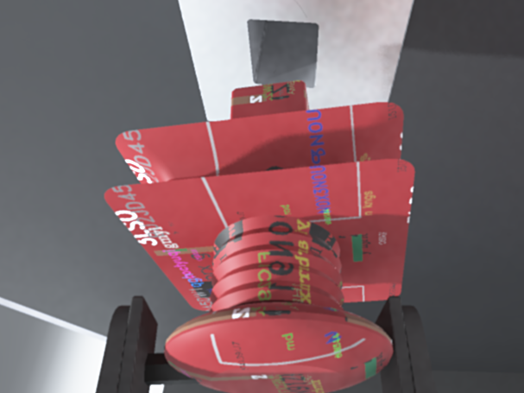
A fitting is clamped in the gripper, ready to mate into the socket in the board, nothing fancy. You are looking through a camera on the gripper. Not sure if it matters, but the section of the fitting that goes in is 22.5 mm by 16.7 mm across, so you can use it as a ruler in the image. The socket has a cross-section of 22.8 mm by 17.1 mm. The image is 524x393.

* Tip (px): (275, 115)
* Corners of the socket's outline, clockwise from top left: (246, 18), (319, 23), (315, 88), (253, 83)
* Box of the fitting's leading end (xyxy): [233, 79, 312, 146]
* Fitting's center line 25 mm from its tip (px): (276, 204)
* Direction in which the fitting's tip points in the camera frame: [0.00, -0.83, 0.56]
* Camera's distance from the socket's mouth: 13.4 cm
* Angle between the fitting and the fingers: 0°
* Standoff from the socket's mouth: 17 mm
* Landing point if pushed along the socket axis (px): (283, 61)

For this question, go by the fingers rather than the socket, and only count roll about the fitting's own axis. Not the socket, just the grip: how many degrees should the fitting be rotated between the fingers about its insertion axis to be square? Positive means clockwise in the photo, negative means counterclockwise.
10°

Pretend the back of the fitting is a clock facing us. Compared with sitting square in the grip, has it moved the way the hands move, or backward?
It has moved backward, 10°.

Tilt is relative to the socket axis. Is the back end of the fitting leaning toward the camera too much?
Yes

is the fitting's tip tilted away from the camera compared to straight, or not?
yes

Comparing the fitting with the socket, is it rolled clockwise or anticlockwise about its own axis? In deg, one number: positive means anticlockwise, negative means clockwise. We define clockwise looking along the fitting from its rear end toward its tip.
7

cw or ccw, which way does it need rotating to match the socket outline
cw

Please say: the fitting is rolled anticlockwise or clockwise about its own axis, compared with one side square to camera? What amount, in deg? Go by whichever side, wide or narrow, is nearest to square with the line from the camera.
9° anticlockwise

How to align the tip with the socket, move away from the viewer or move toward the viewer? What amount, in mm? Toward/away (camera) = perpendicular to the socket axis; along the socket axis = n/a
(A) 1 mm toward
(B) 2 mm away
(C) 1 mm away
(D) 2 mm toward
D

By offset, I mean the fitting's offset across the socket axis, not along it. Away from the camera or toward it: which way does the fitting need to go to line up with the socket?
toward

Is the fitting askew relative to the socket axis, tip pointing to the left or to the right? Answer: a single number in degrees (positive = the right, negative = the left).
-7
